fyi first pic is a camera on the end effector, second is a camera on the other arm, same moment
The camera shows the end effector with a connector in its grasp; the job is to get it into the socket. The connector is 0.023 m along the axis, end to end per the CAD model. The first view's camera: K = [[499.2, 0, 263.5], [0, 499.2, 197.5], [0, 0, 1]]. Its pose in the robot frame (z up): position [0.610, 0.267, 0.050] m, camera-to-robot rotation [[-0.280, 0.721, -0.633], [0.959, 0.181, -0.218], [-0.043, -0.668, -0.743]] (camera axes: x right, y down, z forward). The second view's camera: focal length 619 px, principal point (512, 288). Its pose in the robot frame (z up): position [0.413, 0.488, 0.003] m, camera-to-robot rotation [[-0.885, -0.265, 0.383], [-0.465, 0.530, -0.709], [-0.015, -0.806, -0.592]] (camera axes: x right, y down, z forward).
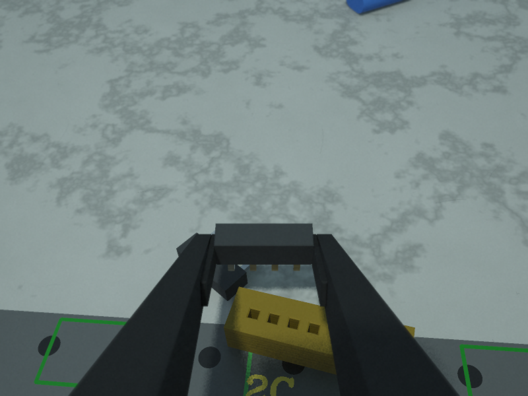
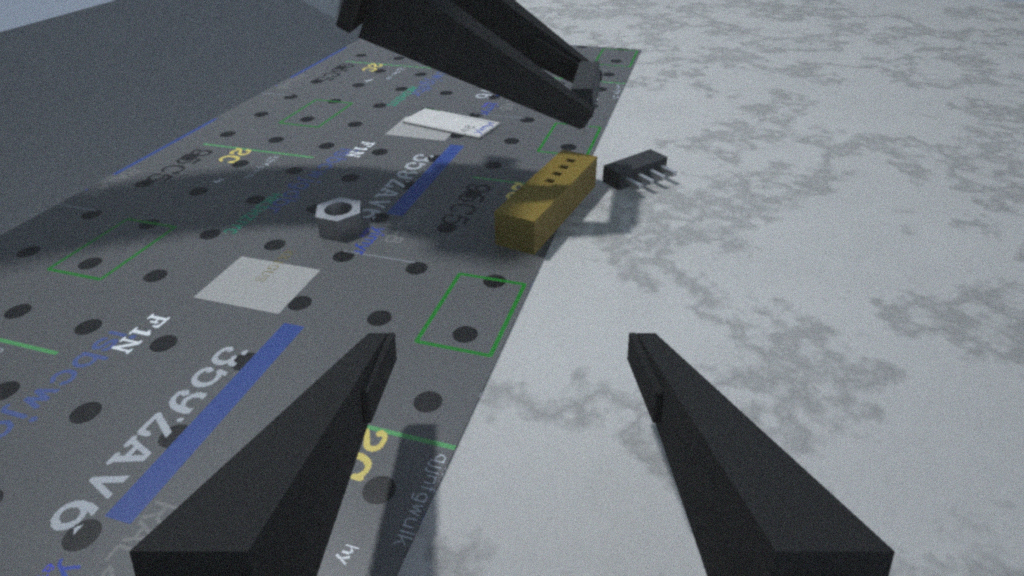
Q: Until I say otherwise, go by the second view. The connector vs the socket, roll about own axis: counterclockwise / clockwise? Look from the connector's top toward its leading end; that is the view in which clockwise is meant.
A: counterclockwise
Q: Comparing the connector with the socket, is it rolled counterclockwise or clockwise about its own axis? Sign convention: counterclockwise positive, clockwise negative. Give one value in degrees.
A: 16
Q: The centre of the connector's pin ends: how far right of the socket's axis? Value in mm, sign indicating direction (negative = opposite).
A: 11.1
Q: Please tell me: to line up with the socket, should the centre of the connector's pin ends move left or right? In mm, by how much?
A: left, 11.1 mm
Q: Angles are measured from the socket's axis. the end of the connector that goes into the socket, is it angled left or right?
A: right
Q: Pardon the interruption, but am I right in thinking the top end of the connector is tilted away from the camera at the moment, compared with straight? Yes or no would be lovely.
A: No
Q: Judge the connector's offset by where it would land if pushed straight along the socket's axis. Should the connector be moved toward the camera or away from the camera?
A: toward the camera
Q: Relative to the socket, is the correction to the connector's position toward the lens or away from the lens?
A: Toward the lens
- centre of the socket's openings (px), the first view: (283, 320)
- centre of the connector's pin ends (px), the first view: (264, 268)
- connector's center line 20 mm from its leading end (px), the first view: (264, 238)
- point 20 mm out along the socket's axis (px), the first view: (282, 293)
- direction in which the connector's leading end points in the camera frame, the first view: [0.00, 0.62, 0.79]
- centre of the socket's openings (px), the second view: (560, 169)
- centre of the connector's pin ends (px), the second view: (586, 123)
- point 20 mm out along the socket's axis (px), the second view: (562, 129)
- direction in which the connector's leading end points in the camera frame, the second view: [0.09, 0.79, 0.61]
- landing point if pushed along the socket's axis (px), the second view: (584, 165)
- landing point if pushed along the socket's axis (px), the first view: (266, 297)
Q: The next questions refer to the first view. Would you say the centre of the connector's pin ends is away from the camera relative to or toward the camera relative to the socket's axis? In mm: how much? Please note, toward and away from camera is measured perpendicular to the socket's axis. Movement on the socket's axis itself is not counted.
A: away, 10.7 mm
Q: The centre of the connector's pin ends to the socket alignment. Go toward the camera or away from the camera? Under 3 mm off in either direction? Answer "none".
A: toward
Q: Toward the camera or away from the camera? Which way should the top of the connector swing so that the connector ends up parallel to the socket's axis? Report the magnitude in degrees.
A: away, 4°
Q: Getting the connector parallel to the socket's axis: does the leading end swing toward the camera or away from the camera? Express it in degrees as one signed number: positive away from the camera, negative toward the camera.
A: -4
